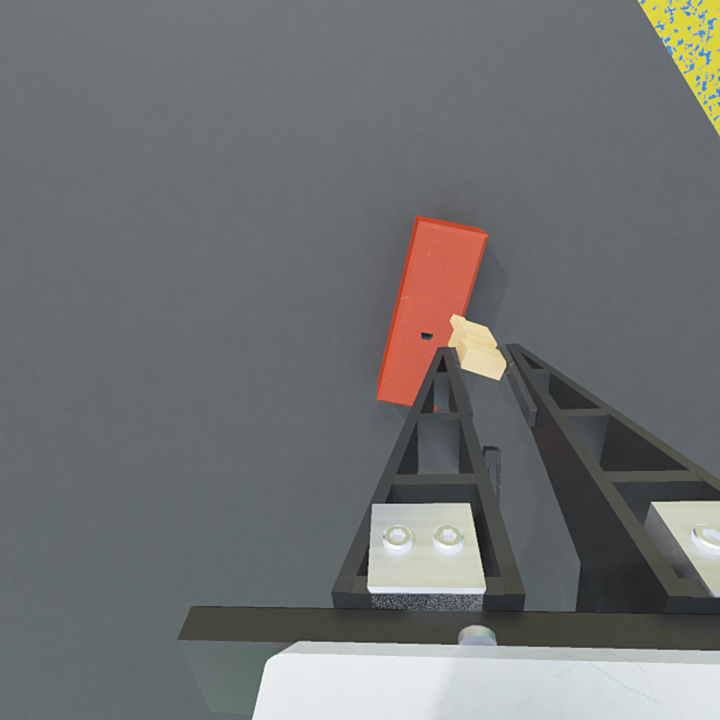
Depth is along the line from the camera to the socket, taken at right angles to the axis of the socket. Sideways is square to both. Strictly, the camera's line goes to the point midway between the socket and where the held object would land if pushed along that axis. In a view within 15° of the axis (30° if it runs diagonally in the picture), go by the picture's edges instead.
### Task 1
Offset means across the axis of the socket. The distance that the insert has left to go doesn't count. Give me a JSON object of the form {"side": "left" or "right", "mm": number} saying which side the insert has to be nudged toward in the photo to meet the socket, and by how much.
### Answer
{"side": "left", "mm": 16}
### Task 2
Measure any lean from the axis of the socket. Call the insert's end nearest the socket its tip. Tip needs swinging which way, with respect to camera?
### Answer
Toward the camera.
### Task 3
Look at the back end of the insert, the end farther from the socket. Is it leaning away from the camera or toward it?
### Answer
Toward it
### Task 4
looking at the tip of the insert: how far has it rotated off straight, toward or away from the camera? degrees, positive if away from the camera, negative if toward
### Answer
+2°
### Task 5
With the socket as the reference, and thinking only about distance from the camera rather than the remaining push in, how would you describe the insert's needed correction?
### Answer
Further from the camera
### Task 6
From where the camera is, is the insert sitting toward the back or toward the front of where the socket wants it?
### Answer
front
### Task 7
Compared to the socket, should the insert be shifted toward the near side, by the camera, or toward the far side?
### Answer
Toward the far side, 10 mm.
